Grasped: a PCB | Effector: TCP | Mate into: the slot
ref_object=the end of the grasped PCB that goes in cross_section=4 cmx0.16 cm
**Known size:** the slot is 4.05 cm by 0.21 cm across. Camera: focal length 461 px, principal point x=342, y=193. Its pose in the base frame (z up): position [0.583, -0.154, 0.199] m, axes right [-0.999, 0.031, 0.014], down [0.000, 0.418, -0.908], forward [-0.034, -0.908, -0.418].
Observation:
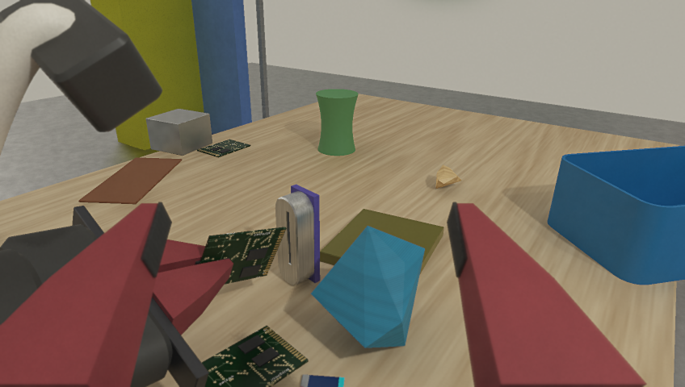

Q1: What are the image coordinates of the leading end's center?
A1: x=276, y=251
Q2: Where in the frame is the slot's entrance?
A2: x=288, y=238
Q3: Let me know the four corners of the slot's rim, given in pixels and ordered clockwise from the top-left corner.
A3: x=286, y=211, x=288, y=212, x=290, y=264, x=288, y=263
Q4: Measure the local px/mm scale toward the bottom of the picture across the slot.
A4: 1.5
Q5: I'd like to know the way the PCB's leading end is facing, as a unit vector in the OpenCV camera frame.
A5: [0.68, -0.04, 0.73]
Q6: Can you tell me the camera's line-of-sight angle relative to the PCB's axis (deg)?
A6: 51.9
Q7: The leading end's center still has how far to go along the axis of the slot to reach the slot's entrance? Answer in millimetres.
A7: 14.1 mm
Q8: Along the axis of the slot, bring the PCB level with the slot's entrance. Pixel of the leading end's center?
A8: x=292, y=244
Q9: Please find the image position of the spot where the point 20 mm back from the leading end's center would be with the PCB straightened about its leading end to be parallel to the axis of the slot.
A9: x=250, y=263
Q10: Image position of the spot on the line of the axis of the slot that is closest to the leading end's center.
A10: x=271, y=245
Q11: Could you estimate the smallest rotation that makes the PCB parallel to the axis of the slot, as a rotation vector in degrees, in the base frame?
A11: [-10, 11, -1]
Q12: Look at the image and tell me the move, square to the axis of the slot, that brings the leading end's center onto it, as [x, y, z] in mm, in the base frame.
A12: [2.9, -3.2, 2.5]
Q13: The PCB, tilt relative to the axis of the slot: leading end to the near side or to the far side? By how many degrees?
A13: 9.7° to the far side
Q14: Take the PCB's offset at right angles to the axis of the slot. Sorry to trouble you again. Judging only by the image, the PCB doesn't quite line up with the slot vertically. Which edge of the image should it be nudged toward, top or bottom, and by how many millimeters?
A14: Top, 4.6 mm
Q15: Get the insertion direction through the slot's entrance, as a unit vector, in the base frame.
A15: [-0.74, -0.67, 0.00]
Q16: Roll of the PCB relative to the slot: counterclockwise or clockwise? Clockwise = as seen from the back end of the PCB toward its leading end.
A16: Clockwise
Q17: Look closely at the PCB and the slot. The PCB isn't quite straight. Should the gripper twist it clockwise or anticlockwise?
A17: anticlockwise
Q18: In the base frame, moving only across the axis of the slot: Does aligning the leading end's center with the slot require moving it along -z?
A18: No
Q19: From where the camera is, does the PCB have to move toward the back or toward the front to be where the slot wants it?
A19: back
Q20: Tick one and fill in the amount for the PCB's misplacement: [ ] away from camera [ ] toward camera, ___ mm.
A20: Toward camera, 2.0 mm
